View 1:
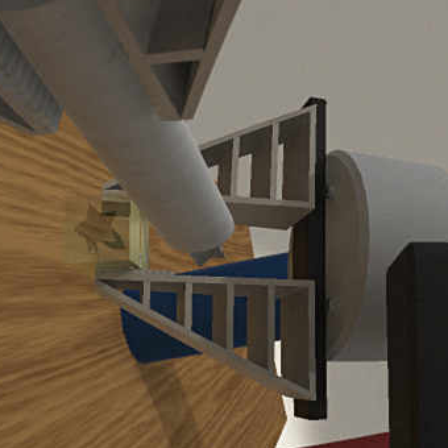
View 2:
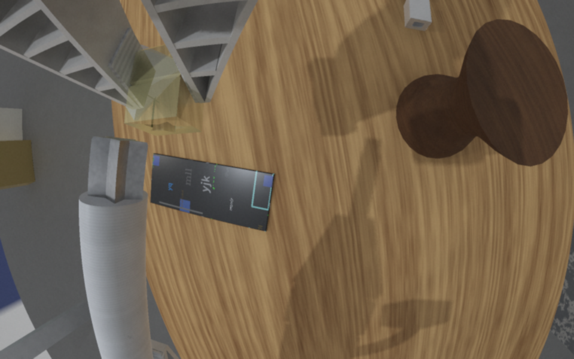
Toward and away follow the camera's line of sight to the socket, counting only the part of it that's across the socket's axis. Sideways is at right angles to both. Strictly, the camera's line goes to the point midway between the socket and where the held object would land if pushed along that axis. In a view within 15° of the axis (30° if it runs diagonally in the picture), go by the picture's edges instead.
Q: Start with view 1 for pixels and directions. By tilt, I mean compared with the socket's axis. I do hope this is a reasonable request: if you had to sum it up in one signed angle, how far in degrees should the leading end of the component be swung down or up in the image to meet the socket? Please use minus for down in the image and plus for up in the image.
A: +11°
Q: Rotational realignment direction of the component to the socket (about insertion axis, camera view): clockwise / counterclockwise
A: counterclockwise
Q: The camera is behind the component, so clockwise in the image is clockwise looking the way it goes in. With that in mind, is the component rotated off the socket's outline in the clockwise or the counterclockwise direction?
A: It's rotated off in the clockwise direction.
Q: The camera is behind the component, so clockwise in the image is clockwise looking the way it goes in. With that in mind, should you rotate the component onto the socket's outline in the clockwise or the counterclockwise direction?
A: Rotate it in the counterclockwise direction.
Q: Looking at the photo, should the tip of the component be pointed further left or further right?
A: It should be pointed further left.
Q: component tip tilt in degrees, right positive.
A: 9
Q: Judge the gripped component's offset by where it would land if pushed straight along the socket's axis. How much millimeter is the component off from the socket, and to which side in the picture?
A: 31.2 mm to the right
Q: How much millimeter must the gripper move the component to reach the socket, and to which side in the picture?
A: 31.2 mm to the left
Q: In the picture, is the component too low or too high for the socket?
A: It's too low in the picture.
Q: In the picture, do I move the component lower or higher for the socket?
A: Move it higher in the picture.
